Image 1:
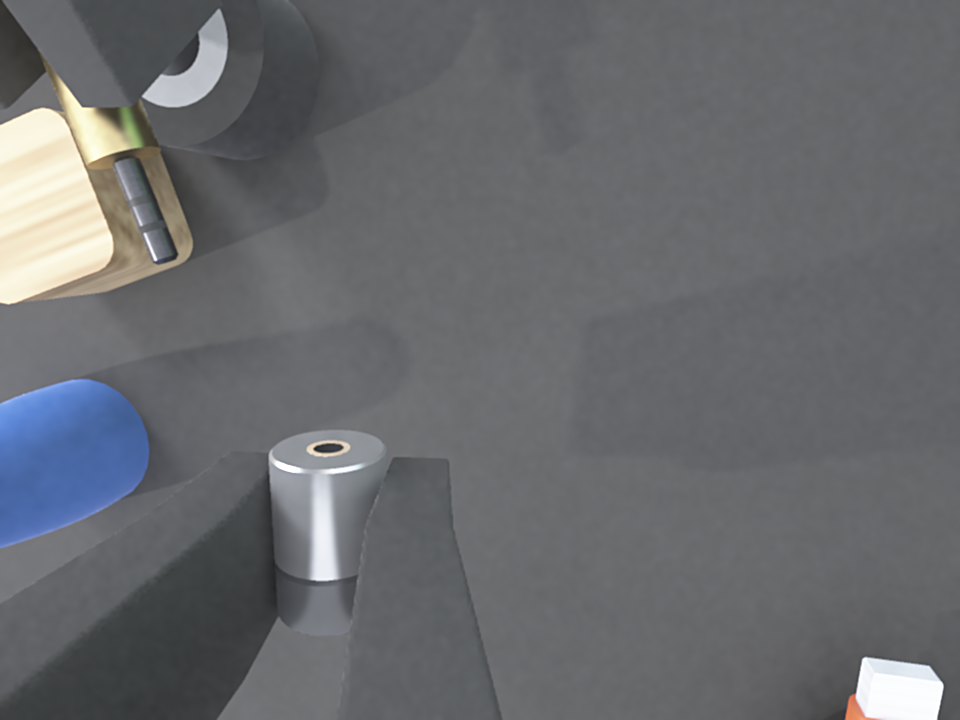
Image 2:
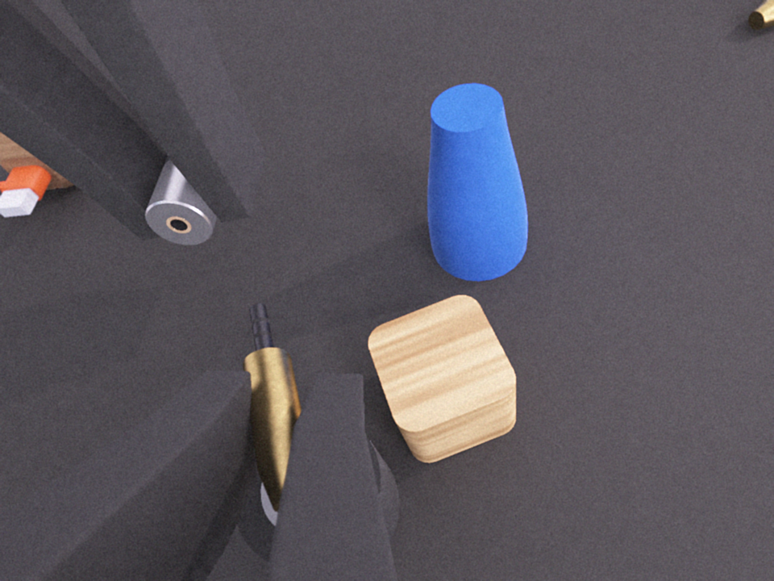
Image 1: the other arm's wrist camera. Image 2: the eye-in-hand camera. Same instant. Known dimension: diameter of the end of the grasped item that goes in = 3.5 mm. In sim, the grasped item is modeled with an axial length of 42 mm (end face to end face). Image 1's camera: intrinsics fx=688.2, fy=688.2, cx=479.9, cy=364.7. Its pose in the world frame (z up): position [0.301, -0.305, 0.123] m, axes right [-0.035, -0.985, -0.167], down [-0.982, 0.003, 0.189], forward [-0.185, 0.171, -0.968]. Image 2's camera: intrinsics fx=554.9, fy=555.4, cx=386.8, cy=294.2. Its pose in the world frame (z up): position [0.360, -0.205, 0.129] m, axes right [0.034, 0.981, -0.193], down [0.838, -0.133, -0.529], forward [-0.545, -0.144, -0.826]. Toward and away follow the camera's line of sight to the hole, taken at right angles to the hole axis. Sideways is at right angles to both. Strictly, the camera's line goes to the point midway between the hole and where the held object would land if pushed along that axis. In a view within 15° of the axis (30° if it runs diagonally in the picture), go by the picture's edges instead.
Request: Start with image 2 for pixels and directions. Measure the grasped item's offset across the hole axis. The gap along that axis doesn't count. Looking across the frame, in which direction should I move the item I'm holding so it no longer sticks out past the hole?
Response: To the left.
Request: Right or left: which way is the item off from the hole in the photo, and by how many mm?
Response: Right, 20.5 mm
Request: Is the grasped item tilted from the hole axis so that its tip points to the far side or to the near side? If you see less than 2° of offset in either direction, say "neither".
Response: far side
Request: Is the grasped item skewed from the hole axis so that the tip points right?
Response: no
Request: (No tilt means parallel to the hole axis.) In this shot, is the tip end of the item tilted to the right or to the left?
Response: It's tilted to the left.
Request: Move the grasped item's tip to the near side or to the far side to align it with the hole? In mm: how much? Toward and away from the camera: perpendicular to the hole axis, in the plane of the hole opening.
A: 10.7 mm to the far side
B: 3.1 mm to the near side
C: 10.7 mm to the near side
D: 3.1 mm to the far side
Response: A
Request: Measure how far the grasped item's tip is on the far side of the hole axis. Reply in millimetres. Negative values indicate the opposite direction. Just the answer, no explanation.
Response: -10.7
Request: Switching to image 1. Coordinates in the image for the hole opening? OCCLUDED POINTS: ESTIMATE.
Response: (328,448)
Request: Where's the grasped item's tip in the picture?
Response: (167,262)
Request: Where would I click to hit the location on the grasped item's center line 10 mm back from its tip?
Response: (137,188)
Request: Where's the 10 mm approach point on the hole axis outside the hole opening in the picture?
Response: (326,375)
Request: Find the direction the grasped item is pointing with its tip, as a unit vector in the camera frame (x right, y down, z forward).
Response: [0.30, 0.93, 0.20]
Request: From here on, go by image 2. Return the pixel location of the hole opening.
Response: (178,224)
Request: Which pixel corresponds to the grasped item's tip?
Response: (257,307)
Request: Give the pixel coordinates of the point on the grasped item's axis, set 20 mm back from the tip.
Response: (271,388)
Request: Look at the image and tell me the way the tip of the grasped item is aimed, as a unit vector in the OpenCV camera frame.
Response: [-0.27, -0.74, 0.62]
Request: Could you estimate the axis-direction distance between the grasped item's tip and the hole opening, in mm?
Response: 23.5
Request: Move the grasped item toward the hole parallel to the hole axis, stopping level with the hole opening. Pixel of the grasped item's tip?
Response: (275,222)
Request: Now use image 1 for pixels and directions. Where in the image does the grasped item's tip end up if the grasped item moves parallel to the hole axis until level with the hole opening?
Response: (181,428)
